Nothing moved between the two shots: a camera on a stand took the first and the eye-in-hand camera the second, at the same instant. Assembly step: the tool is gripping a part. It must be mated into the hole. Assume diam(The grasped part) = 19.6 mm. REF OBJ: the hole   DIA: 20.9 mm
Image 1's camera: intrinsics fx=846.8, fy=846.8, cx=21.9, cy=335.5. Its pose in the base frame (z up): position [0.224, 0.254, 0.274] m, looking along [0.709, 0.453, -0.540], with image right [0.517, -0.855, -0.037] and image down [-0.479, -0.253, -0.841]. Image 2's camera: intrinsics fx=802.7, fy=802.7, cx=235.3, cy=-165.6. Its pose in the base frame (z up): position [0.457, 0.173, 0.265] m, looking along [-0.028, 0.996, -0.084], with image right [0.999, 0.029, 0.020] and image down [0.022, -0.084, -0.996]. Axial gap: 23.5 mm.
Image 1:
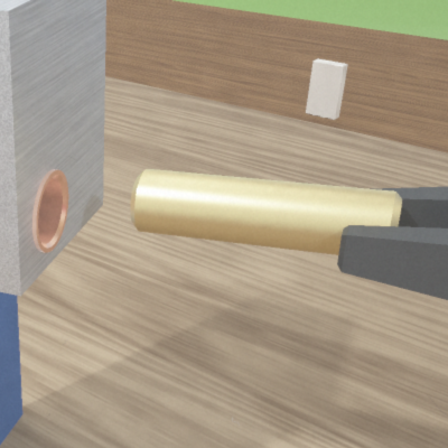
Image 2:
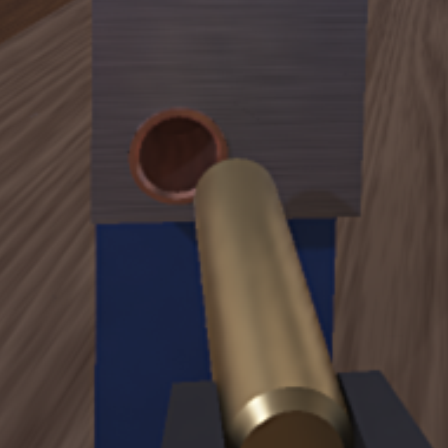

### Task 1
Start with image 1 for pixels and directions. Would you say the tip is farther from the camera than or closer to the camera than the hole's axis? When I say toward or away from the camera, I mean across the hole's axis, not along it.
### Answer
farther
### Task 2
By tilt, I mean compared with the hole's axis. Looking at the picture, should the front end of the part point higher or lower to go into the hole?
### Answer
higher
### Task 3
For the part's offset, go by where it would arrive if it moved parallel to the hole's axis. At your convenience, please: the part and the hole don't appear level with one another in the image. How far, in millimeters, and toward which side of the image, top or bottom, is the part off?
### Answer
Toward the top, 7.6 mm
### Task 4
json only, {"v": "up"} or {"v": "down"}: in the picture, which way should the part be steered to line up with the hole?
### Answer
{"v": "down"}
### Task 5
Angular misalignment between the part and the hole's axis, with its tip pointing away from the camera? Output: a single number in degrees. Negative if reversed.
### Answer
-0.6
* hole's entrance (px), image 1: (53, 211)
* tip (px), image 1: (137, 199)
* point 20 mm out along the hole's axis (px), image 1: (112, 221)
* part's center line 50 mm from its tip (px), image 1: (301, 217)
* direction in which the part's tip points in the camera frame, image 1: [-0.92, -0.16, 0.37]
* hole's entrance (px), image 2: (178, 157)
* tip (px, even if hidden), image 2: (234, 195)
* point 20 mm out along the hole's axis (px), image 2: (179, 197)
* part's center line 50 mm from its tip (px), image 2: (264, 339)
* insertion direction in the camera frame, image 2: [-0.08, -0.09, 0.99]
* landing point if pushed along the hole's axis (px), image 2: (227, 148)
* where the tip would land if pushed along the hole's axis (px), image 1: (68, 189)
